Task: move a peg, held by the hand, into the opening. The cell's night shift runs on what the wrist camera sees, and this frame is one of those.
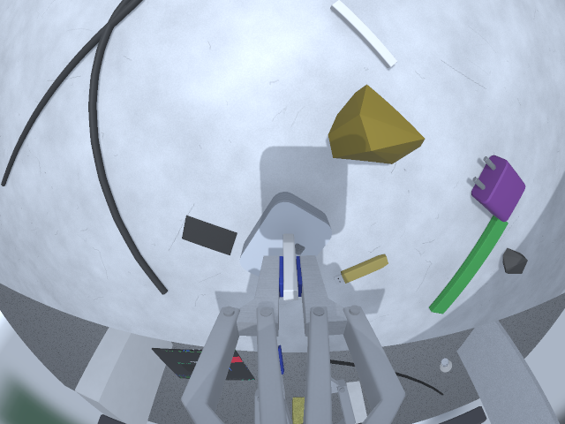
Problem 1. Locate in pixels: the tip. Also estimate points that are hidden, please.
[288, 238]
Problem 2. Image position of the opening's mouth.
[298, 249]
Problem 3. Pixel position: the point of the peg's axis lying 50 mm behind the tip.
[290, 291]
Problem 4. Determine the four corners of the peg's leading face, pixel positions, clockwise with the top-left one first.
[283, 233], [294, 233], [293, 242], [283, 242]
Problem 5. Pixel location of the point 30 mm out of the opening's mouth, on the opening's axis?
[300, 278]
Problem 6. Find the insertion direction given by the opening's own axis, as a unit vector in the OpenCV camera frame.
[0.00, -0.43, 0.90]
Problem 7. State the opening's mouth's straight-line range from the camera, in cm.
16.3 cm
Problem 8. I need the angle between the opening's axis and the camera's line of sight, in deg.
34°
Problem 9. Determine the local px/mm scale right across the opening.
1.5
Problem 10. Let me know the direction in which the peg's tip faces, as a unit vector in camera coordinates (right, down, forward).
[0.00, -0.43, 0.90]
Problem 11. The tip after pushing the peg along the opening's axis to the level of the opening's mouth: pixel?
[288, 238]
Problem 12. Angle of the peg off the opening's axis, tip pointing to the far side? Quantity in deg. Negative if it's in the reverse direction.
0
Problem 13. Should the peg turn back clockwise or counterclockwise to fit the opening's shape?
clockwise
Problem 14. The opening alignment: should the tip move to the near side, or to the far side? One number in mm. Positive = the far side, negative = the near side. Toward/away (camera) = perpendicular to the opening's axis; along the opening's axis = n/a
9
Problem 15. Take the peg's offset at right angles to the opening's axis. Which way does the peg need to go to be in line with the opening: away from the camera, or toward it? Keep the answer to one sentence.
It needs to go away from the camera.
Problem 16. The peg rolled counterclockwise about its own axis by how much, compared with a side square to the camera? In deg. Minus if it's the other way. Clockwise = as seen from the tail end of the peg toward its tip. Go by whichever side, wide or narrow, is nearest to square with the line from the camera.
-3
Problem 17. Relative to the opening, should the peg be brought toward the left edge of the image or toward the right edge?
It should be brought toward the right edge.
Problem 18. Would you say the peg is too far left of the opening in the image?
Yes
